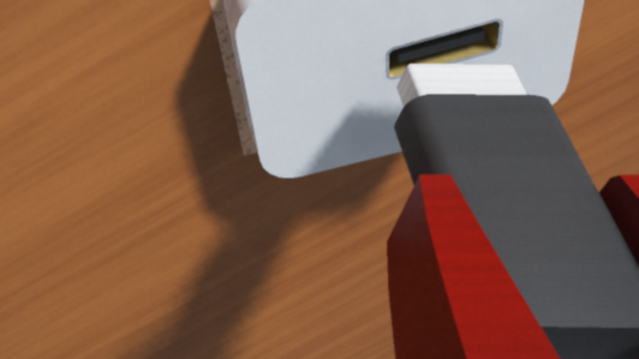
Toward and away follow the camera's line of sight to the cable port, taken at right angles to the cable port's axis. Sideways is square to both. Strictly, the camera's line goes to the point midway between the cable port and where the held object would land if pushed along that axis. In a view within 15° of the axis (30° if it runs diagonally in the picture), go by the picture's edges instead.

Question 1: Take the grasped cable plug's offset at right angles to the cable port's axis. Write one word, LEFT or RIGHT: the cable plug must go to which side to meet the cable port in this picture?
RIGHT
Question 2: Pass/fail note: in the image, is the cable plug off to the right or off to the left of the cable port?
Off to the left
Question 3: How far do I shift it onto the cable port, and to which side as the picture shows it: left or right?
0.9 mm to the right
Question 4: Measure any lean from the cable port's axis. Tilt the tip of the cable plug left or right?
Left
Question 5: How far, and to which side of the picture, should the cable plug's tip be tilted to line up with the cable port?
6° to the left
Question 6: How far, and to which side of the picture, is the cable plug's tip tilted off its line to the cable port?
6° to the right
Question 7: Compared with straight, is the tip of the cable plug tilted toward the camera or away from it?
The tip is tilted 3° toward the camera.
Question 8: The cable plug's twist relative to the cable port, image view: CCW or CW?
CW
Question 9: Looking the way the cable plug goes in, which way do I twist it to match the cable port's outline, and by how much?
Counterclockwise, 19°
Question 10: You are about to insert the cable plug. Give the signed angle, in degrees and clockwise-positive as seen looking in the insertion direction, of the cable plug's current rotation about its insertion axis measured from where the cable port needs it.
+19°
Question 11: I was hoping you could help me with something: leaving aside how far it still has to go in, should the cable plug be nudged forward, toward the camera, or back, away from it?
forward
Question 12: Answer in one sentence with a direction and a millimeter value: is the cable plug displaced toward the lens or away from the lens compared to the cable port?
It is displaced 1.4 mm away from the lens.
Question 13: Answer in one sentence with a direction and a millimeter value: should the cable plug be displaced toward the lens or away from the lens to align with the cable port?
It should be displaced 1.4 mm toward the lens.
